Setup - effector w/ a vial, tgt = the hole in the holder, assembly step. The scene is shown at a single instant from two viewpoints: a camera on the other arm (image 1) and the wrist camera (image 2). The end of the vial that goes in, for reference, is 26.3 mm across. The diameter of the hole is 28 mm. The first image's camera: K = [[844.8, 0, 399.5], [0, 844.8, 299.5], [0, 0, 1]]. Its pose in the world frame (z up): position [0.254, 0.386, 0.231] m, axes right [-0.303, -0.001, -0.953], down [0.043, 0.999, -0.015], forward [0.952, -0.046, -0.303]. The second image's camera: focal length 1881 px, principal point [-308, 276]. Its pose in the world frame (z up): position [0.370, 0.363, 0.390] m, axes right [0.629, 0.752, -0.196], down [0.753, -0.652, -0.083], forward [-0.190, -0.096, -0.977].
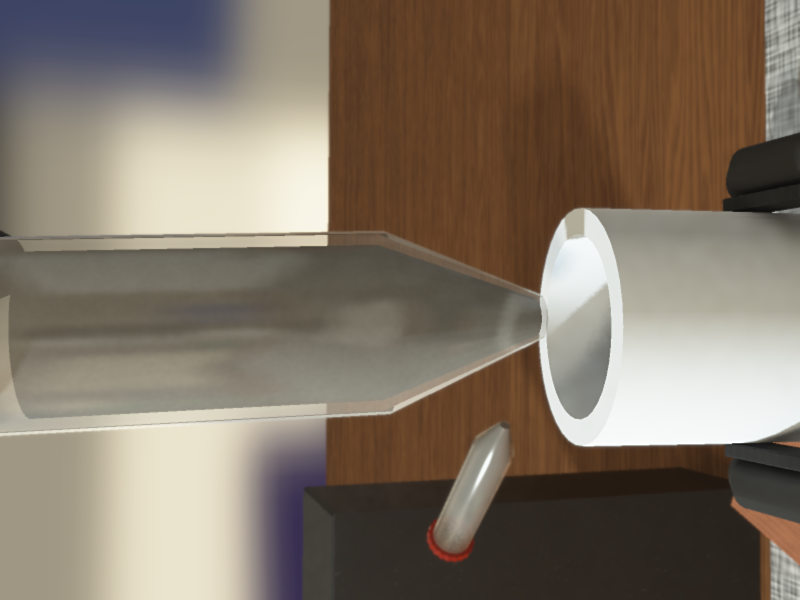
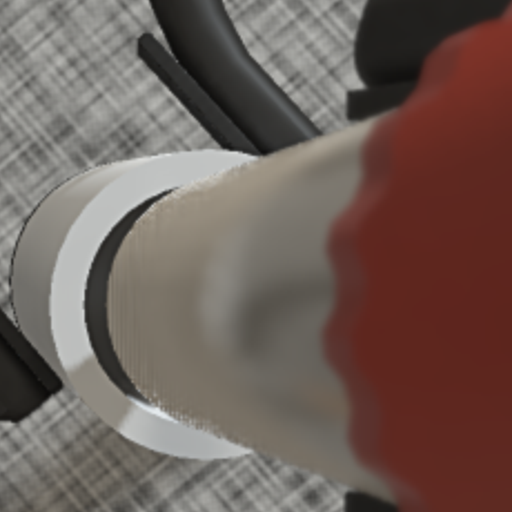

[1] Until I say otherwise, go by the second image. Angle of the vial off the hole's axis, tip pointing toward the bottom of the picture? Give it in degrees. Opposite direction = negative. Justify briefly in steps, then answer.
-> Tip at [197, 304]
50 mm back along its center line: [303, 305]
If it were straight, that would be at [299, 336]
The difference has a component of 31.2 px toward the top of the picture
At about 11.67 px/mm, that's 31.2 / 11.67 = 2.7 mm
Its back end leans asin(2.7 / 50) = 3° that way, so its tip points toward the bottom of the picture
So: 3
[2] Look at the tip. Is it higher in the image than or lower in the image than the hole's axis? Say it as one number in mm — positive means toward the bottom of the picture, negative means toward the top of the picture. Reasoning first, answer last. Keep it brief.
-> Tip at [197, 304], hole at [207, 304]
Gap along the axis ≈ 6.0 mm
Pushed straight in, it lands at [187, 301]
Its miss has a component of 3.0 px toward the top of the picture
Scale that way ≈ 8.67 px/mm
Offset = 3.0 / 8.67 = 0.3 mm
So: -0.3
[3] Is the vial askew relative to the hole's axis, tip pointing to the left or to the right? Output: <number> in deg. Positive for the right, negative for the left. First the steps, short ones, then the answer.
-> Tip at [197, 304]
50 mm back along its center line: [303, 305]
If it were straight, that would be at [299, 336]
The difference has a component of 3.9 px to the right
At about 11.99 px/mm, that's 3.9 / 11.99 = 0.3 mm
Its back end leans asin(0.3 / 50) = 0° that way
So: 0
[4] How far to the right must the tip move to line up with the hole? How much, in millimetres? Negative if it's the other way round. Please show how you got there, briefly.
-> Tip at [197, 304], hole at [207, 304]
Gap along the axis ≈ 6.0 mm
Pushed straight in, it lands at [187, 301]
Its miss has a component of 19.4 px to the left
Scale that way ≈ 8.86 px/mm
Offset = 19.4 / 8.86 = 2.2 mm
So: 2.2
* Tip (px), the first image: [540, 316]
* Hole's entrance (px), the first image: [575, 326]
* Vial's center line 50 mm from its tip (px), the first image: [195, 328]
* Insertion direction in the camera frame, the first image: [0.99, 0.01, 0.15]
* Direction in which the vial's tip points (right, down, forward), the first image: [0.98, -0.03, 0.18]
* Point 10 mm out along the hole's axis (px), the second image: [223, 310]
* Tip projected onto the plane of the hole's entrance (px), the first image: [579, 316]
